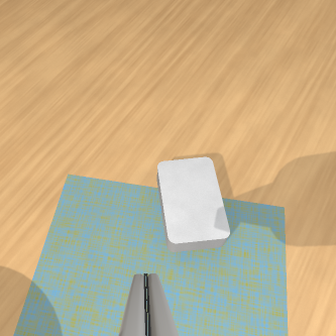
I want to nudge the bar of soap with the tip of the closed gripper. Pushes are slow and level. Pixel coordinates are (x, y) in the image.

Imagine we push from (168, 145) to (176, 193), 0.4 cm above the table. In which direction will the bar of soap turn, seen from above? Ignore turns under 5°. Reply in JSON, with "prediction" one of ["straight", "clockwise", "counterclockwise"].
{"prediction": "counterclockwise"}
